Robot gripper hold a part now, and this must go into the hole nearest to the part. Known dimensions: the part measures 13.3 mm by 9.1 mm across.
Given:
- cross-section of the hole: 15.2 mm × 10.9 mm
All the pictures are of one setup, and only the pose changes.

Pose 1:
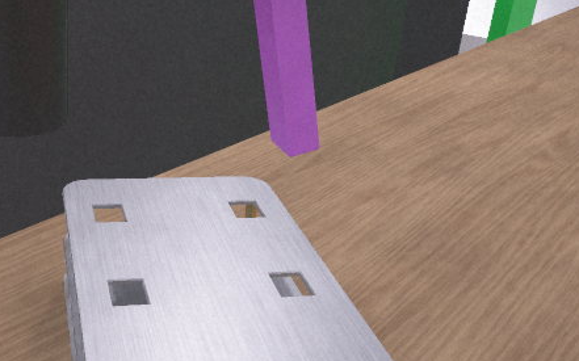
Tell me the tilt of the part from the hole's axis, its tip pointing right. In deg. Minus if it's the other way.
+12

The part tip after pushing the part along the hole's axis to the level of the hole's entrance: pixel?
[274, 304]

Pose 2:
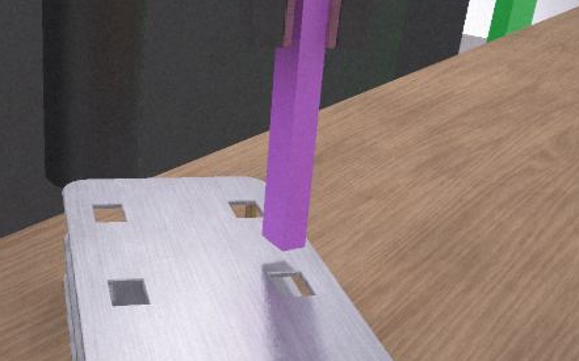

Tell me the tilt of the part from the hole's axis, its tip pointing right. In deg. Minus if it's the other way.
+2

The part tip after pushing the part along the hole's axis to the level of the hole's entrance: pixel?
[280, 260]

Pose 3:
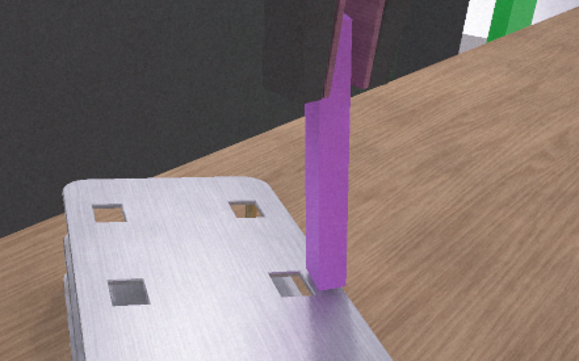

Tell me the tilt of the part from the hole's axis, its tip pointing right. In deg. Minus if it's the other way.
+7

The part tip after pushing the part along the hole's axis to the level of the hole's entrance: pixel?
[325, 281]

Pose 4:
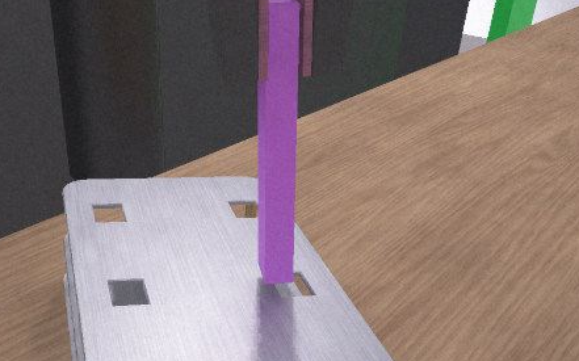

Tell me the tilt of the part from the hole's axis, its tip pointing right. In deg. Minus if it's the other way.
+5

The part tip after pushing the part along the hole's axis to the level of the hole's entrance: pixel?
[274, 282]

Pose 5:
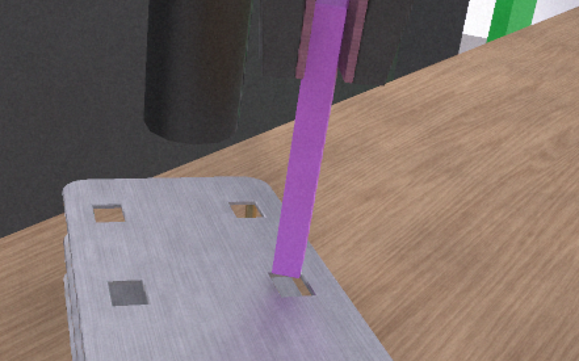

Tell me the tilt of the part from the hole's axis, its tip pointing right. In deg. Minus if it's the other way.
-2

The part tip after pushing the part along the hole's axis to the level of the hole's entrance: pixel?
[286, 276]

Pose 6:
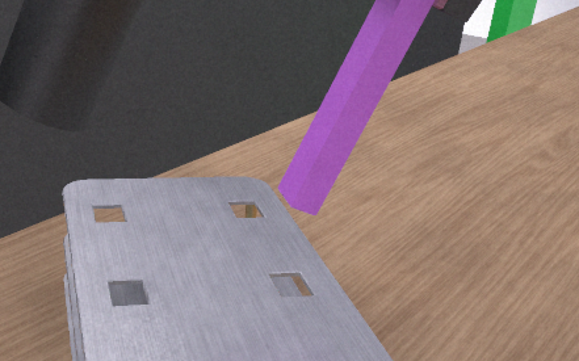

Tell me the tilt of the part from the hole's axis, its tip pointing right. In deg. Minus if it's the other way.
-20

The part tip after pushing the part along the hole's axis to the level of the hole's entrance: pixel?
[284, 288]

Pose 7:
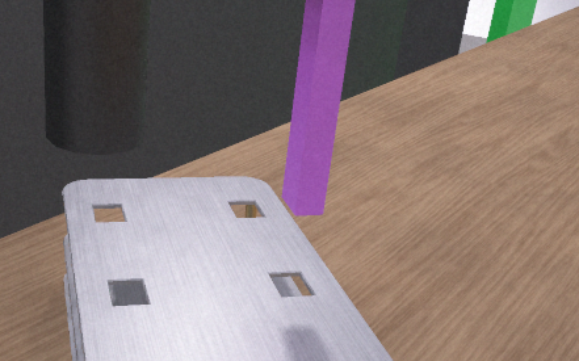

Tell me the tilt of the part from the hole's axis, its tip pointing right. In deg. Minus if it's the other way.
0

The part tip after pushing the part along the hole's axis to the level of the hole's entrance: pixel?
[291, 283]

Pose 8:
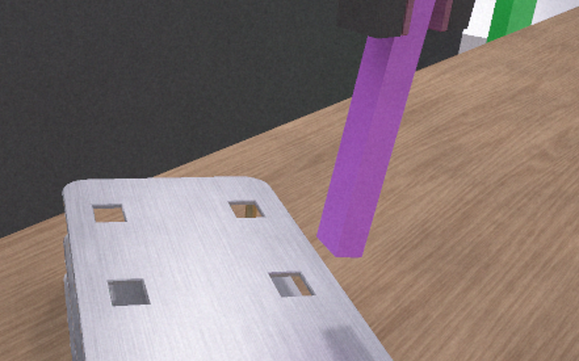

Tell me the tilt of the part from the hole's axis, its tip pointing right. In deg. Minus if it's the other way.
-5

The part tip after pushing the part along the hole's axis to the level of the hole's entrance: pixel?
[329, 300]
